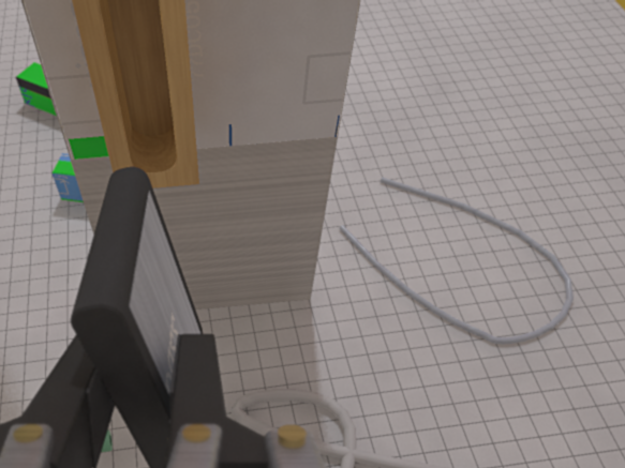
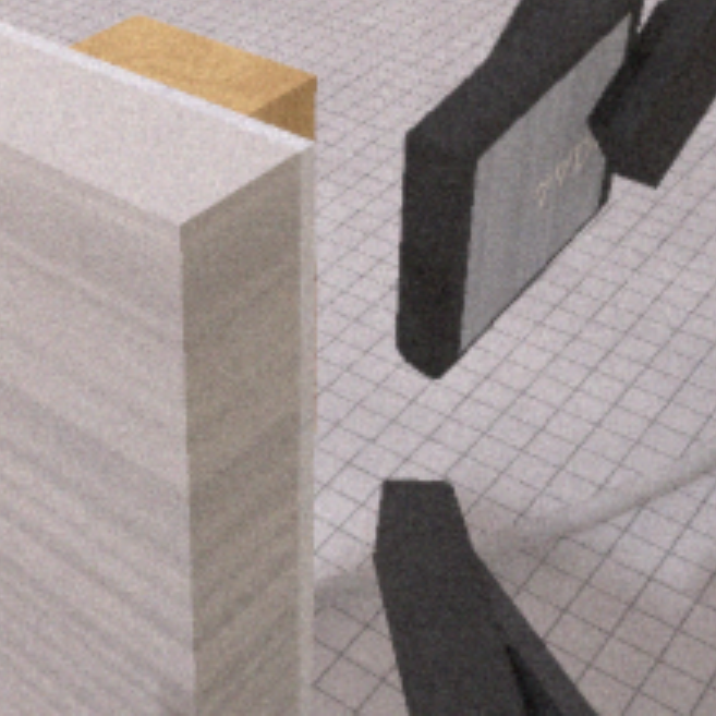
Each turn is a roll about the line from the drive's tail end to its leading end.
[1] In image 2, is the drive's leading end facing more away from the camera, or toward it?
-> toward
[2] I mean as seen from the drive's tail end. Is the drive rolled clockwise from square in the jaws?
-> no
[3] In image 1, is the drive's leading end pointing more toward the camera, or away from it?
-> away
